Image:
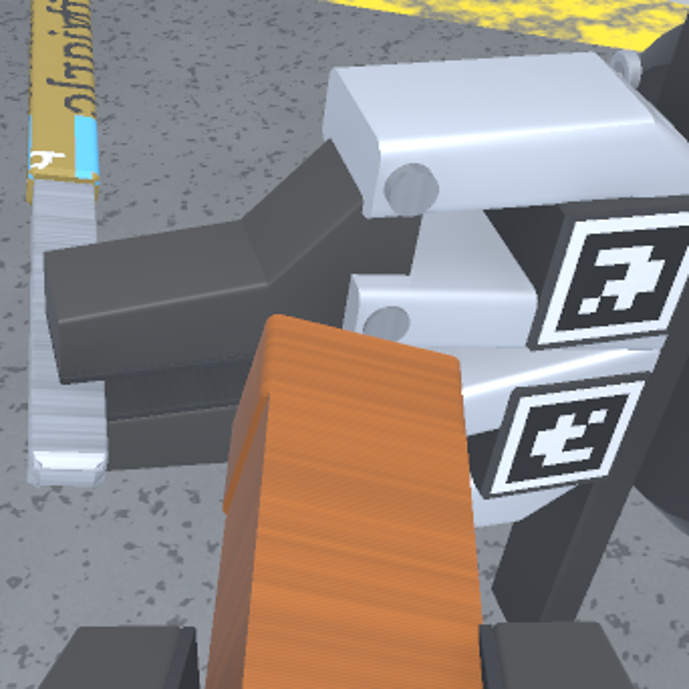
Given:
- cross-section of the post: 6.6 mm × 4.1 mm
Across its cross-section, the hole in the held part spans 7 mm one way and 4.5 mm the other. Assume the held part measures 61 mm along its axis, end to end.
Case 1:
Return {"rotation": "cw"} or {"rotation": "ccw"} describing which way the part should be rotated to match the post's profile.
{"rotation": "ccw"}

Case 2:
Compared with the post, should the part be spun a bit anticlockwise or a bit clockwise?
anticlockwise

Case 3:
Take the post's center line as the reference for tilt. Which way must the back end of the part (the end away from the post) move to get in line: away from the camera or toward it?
Away from the camera

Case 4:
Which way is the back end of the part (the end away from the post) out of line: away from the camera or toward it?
Toward it

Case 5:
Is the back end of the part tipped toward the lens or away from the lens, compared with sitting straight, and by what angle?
Toward the lens, 2°

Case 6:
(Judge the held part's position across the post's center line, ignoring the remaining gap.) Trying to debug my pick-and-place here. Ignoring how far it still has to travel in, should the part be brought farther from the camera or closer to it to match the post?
Farther

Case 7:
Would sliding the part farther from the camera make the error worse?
No

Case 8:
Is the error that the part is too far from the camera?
No

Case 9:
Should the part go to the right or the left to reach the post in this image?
The left

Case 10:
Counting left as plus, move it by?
23.8 mm

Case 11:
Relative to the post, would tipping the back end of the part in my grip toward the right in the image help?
Yes

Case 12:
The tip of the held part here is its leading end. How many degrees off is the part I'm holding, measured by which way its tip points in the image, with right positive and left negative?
11°
